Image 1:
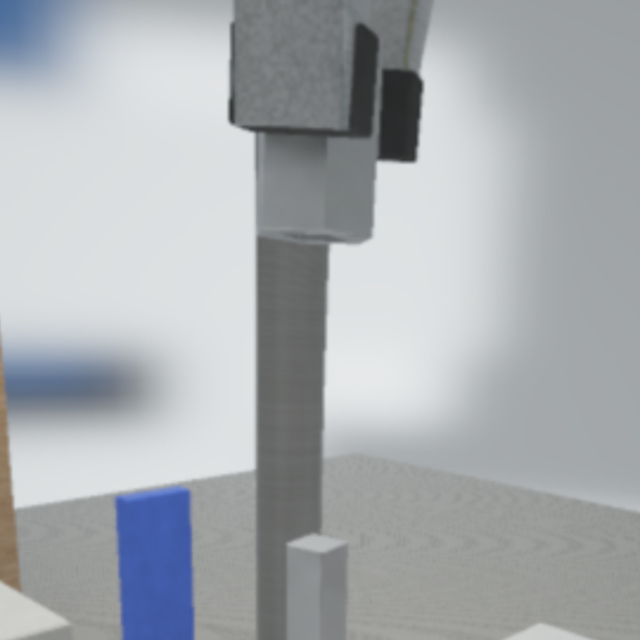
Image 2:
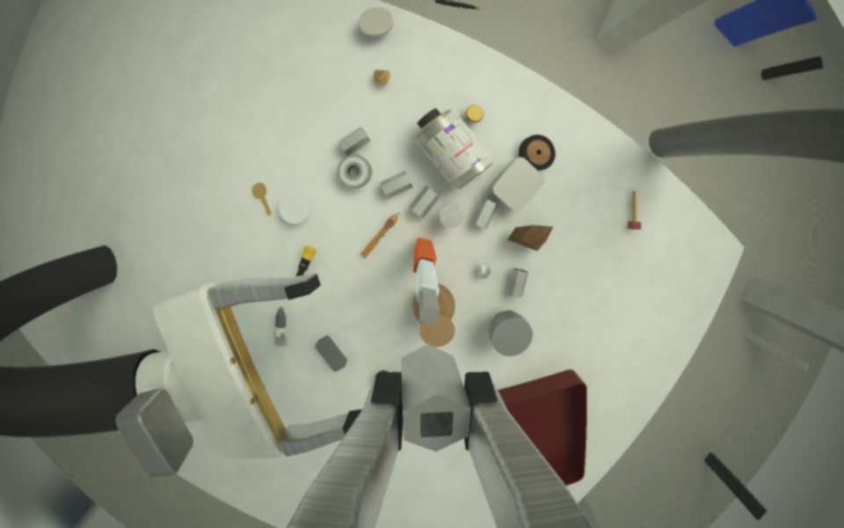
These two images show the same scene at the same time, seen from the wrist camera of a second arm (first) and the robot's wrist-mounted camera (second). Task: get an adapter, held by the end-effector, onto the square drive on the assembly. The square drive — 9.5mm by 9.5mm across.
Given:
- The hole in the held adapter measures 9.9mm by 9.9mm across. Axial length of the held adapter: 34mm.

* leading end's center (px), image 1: (313, 237)
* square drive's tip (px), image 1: (317, 543)
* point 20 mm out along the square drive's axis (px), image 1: (318, 447)
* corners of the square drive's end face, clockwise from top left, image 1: (284, 544), (312, 534), (349, 541), (322, 552)
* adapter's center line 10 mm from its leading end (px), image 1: (315, 181)
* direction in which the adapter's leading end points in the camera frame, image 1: [-0.06, 0.98, 0.18]
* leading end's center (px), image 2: (427, 369)
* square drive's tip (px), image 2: (429, 316)
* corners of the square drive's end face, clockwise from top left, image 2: (423, 306), (440, 310), (435, 325), (419, 321)
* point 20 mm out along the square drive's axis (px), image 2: (430, 330)
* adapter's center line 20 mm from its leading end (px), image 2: (432, 399)
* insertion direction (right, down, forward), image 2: [-0.02, -0.21, 0.98]
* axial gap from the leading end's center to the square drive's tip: 60.2 mm
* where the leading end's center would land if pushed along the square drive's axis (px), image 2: (424, 315)
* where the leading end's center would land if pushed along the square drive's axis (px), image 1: (311, 546)
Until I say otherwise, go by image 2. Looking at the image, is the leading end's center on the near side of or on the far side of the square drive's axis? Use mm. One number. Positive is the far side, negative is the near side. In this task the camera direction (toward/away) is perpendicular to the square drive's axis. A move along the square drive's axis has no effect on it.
-0.4
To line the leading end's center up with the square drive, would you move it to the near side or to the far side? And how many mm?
0.4 mm to the far side
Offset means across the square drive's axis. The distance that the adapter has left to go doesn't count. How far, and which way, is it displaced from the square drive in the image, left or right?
2.8 mm left
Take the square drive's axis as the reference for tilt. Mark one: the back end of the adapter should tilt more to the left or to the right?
left
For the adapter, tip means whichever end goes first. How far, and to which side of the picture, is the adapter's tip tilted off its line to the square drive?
3° to the left
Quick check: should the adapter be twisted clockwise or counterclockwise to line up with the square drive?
clockwise
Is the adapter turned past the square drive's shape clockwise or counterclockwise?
counterclockwise
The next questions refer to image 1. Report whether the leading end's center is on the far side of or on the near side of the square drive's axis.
near side
